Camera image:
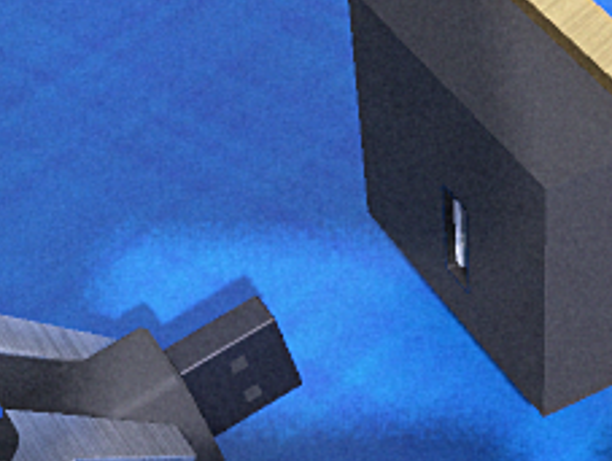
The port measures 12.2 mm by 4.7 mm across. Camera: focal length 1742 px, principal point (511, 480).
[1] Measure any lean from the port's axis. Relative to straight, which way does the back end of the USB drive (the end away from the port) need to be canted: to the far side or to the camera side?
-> Camera side

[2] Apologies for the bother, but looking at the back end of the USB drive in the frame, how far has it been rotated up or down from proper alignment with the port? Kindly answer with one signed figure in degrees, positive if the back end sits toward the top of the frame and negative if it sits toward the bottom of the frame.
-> -8°

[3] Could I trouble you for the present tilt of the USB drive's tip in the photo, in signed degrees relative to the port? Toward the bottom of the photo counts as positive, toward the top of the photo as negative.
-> -8°

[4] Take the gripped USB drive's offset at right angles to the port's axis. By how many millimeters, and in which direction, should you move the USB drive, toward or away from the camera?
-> 3.5 mm toward the camera

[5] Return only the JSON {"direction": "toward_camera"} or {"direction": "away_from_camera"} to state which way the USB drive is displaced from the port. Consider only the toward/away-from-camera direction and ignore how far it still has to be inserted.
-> {"direction": "away_from_camera"}

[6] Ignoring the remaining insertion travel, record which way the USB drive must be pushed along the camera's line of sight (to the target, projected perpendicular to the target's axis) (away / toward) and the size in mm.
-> Toward, 3.5 mm

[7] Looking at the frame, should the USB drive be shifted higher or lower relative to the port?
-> Higher
